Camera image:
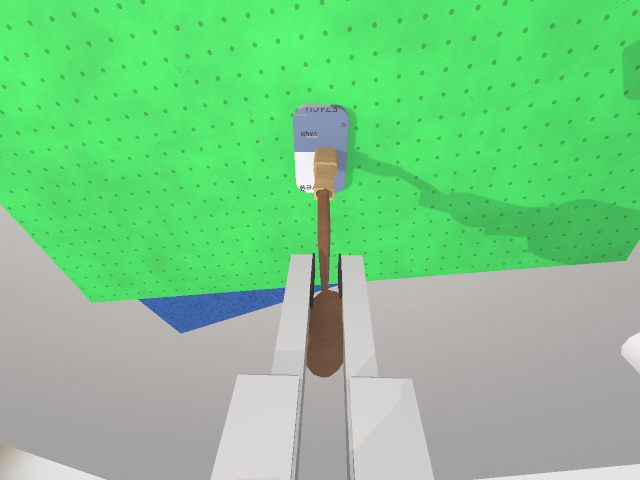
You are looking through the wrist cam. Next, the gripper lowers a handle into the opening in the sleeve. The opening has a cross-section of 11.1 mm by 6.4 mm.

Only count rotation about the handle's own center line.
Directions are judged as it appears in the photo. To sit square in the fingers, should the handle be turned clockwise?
yes

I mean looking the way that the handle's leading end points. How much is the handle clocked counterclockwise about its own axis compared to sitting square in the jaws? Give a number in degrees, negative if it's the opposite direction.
31

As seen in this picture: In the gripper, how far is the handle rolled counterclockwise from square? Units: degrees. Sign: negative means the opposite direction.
31

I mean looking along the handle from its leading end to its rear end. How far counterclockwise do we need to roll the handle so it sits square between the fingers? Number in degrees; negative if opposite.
31
